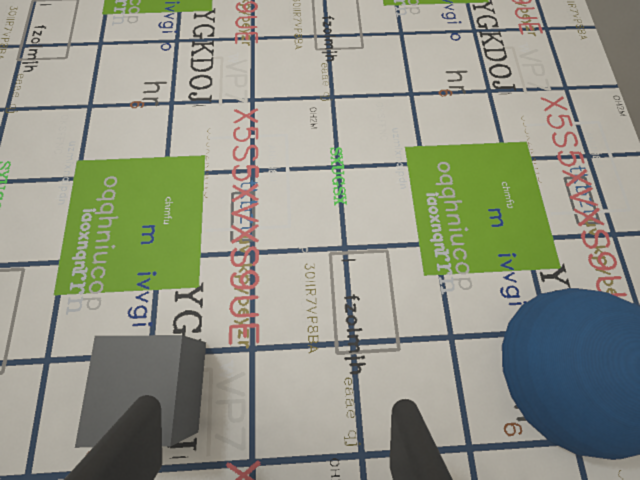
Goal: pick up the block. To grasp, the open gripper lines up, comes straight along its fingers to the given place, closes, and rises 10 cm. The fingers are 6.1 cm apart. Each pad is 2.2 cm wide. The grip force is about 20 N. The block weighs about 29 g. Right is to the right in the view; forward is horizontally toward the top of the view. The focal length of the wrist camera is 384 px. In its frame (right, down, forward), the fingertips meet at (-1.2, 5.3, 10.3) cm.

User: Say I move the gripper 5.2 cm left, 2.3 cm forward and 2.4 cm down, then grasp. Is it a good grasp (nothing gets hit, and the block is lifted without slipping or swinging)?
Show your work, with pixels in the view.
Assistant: Open fingertips: (48, 350) and (225, 353)
Their height above the table: 2.8 cm
Way in: clear.
The fingers overlap it by 0.9 cm from their tips.
Width at the pads: 2.9 cm
Once gripped, the pads press on it head-on.
Weight: about 29 g
Center of mass: (150, 387)
The pads can hold that.
Answer: Yes

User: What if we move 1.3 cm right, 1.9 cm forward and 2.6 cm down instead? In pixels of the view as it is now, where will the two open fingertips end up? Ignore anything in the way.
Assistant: (235, 361) and (409, 363)

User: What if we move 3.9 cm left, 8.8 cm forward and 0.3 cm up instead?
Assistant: (78, 142) and (260, 145)

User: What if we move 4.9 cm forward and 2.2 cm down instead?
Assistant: (203, 275) and (370, 278)

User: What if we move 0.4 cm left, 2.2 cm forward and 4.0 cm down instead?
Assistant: (199, 355) and (357, 358)
